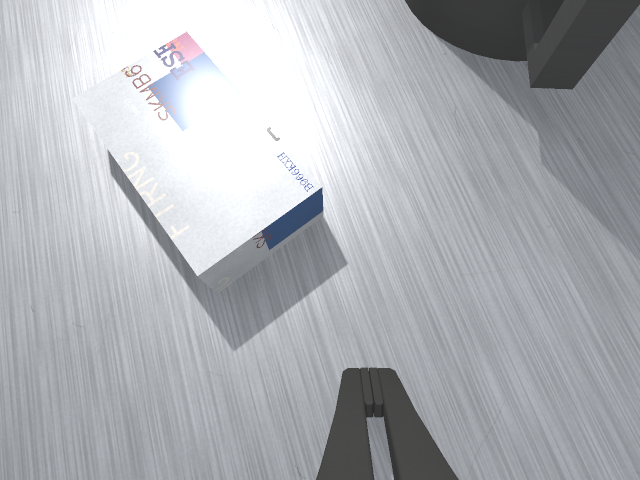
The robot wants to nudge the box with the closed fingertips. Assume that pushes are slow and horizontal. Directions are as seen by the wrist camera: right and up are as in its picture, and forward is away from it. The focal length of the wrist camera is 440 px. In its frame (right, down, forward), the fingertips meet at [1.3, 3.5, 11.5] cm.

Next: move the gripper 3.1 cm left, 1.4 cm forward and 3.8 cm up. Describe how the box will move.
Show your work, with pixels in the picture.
The push goes from [368, 373] to [256, 231].
In the picture, it goes mostly up.
The center of mass is at [201, 159]. Projected to the push's height, it's at [205, 165].
The push's line passes through the center of mass.
Pushing up, through the center of mass, slides it with almost no turn.
Answer: It slides along with almost no turn.
